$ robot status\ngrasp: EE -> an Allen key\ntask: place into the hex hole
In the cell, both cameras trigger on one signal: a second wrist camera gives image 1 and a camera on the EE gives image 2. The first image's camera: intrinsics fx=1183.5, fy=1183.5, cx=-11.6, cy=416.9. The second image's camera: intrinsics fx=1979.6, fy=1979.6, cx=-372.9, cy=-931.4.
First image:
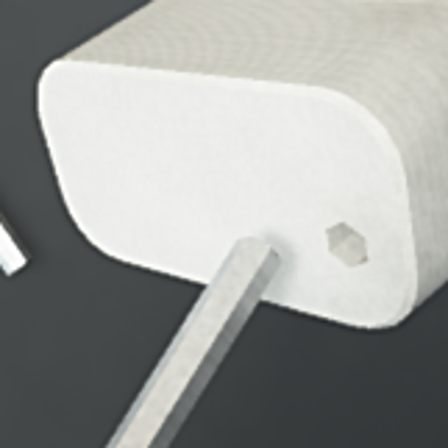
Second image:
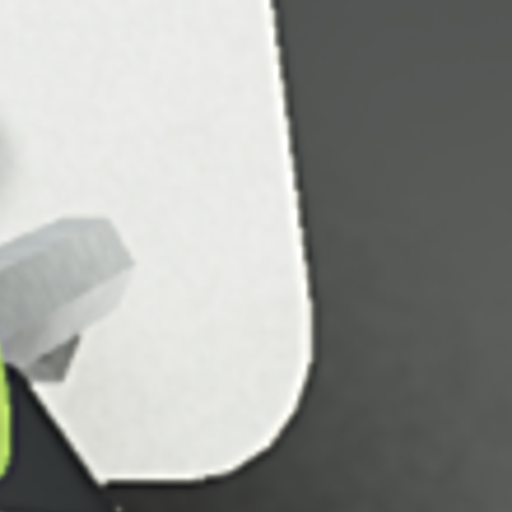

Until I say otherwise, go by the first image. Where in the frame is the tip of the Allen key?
(261, 247)
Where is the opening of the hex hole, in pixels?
(346, 245)
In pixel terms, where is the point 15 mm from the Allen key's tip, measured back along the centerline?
(193, 356)
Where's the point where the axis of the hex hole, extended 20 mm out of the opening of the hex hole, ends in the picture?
(233, 336)
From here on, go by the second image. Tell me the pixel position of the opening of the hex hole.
(36, 337)
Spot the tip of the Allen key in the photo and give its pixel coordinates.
(92, 260)
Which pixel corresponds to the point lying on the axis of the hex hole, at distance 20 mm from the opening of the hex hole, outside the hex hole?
(92, 404)
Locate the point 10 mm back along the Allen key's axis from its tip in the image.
(49, 283)
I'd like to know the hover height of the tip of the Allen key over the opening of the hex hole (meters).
0.0078
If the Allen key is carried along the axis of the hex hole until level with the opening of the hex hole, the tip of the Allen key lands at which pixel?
(71, 242)
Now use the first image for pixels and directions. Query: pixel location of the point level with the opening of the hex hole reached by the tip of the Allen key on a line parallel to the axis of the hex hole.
(303, 214)
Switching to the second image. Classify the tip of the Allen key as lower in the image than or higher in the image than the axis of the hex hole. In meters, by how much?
0.0057 m higher
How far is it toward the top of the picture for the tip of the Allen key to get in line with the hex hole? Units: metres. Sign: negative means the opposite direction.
-0.0057
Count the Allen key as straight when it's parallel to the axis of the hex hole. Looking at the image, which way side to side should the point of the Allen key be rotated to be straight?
Left
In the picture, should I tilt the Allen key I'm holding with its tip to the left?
Yes
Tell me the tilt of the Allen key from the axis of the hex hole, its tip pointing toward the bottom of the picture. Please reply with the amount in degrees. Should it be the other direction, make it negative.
0
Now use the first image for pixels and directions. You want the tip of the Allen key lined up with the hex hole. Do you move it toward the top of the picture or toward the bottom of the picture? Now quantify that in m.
0.0059 m down
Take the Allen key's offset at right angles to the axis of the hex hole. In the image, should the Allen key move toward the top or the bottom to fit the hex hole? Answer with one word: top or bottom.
bottom
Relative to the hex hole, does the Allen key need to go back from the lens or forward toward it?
Forward toward the lens, 2.4 mm.
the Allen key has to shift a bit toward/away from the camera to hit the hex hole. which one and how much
toward, 2.4 mm
